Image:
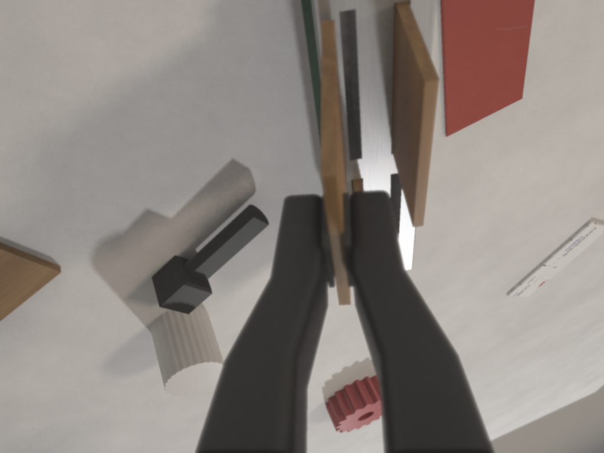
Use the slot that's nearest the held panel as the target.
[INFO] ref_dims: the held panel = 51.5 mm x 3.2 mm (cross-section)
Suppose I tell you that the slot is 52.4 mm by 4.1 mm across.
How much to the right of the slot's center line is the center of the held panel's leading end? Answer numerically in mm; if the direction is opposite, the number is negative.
-5.1
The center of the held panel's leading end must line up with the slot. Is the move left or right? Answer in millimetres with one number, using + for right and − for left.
5.1
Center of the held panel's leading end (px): (335, 102)
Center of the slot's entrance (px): (352, 95)
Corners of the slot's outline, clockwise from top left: (339, 11), (355, 9), (362, 158), (349, 160)
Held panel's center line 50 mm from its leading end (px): (338, 248)
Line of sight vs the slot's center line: 39°
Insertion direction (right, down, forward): [-0.08, -0.79, 0.60]
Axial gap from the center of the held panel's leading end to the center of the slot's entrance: 1.9 mm
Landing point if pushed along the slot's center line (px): (334, 98)
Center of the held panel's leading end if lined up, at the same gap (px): (353, 99)
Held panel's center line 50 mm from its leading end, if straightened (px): (362, 244)
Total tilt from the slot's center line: 6°
